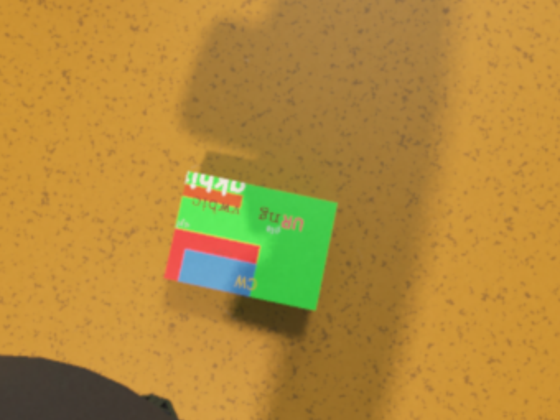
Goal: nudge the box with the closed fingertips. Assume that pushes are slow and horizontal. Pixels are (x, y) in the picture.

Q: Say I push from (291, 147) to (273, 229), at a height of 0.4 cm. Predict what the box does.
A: It slides, and turns clockwise by about 10° (seen from above).
